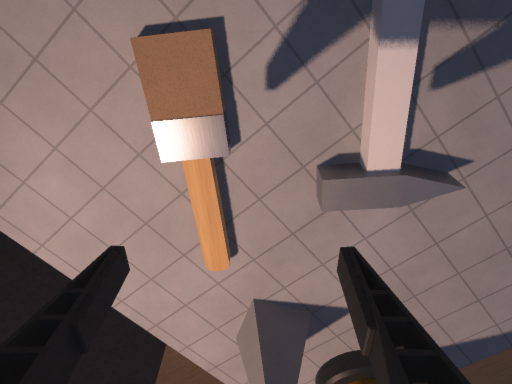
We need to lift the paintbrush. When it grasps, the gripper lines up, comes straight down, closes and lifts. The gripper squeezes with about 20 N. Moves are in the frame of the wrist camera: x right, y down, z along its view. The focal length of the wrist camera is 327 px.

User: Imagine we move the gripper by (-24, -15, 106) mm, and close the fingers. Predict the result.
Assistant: It's held firmly, and lifts cleanly.

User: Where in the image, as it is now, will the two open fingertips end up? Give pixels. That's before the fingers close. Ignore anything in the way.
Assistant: (152, 205) and (264, 205)

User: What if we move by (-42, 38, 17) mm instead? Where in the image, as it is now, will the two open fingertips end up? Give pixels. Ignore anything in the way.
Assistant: (44, 340) and (228, 342)

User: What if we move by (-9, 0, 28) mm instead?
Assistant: (131, 245) and (301, 246)
